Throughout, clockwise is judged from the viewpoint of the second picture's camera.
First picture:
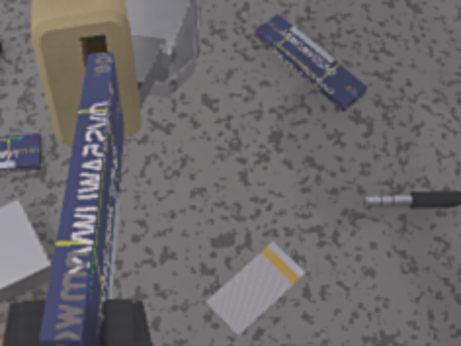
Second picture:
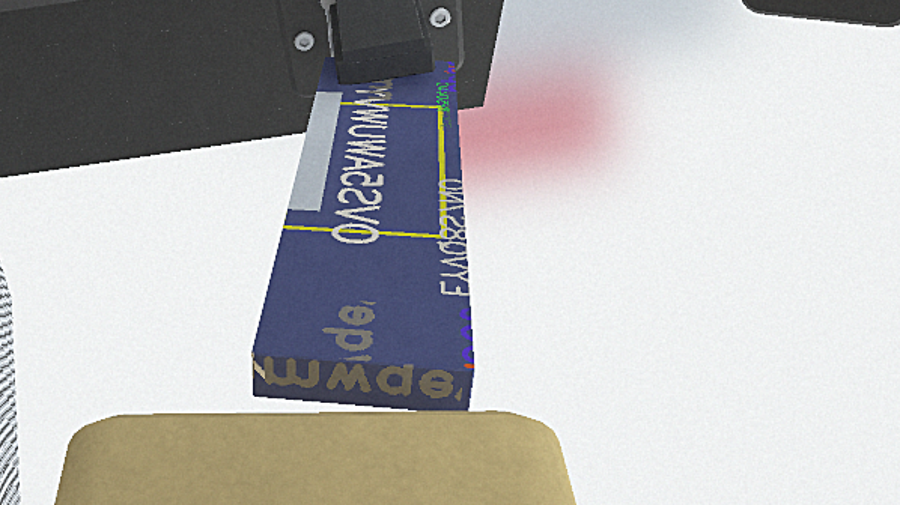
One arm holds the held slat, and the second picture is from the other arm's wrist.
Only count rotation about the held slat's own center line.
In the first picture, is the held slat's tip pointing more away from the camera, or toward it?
away

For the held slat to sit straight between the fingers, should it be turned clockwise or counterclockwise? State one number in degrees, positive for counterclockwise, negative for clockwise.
9

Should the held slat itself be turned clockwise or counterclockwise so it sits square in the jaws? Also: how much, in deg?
counterclockwise, 9°
